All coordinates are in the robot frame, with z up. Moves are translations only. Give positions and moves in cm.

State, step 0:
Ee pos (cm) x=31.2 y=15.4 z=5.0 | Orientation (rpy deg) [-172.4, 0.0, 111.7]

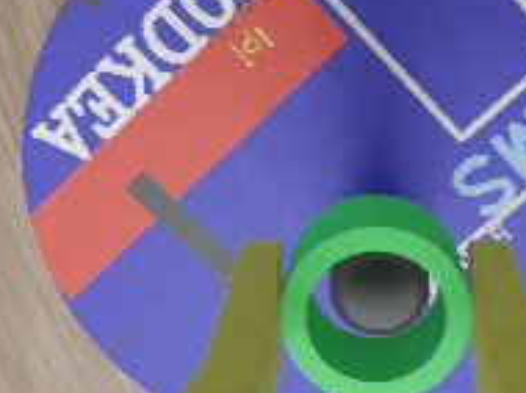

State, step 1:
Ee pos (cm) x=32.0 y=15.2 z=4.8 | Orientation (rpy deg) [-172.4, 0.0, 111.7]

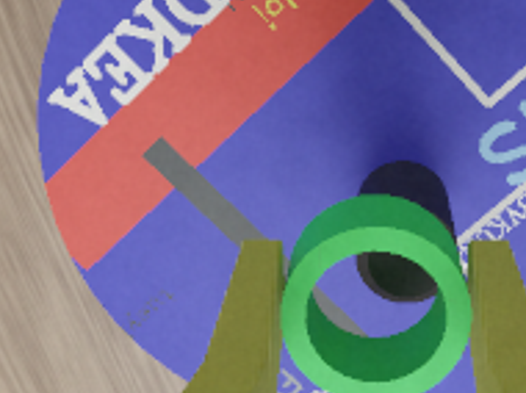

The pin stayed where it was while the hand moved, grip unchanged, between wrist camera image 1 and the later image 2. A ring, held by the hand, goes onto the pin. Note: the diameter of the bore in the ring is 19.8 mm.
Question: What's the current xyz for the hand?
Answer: x=32.0 y=15.2 z=4.8
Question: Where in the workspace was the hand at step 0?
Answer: x=31.2 y=15.4 z=5.0
